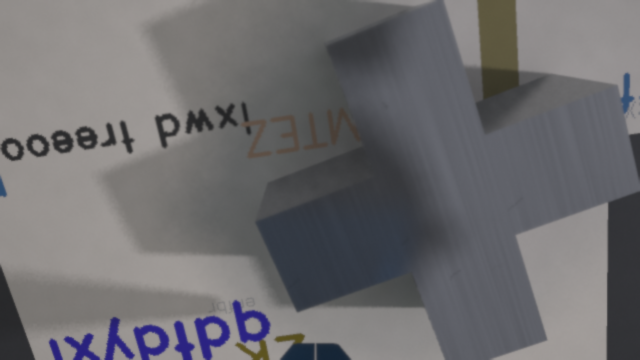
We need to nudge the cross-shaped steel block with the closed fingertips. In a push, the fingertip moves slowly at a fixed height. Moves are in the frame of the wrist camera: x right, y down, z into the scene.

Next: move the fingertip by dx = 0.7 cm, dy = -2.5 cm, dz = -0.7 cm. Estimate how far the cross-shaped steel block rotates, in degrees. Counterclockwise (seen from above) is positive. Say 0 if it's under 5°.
-15
